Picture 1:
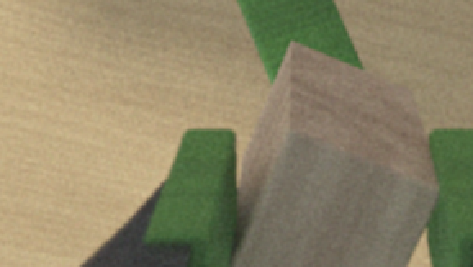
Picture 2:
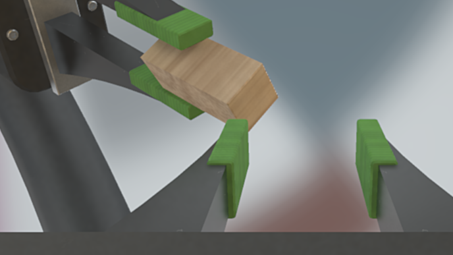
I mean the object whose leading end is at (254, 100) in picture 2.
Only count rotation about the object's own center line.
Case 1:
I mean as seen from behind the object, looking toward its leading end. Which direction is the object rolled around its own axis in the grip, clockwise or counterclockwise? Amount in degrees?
clockwise, 23 degrees
